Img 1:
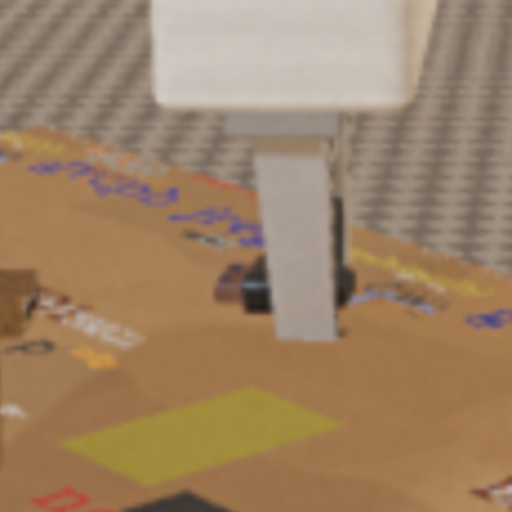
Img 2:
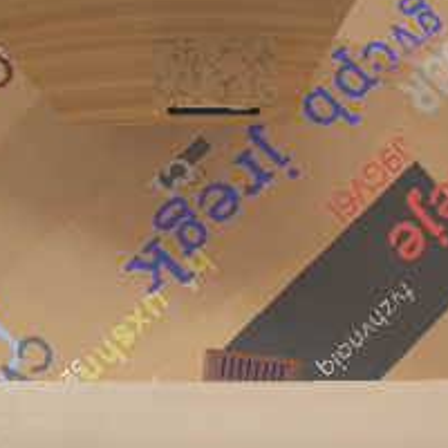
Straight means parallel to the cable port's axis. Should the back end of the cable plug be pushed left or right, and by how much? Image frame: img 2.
Right, 7°

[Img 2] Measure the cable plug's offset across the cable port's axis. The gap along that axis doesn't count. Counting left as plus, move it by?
6.7 mm

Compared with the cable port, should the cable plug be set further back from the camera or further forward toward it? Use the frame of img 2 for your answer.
Further back
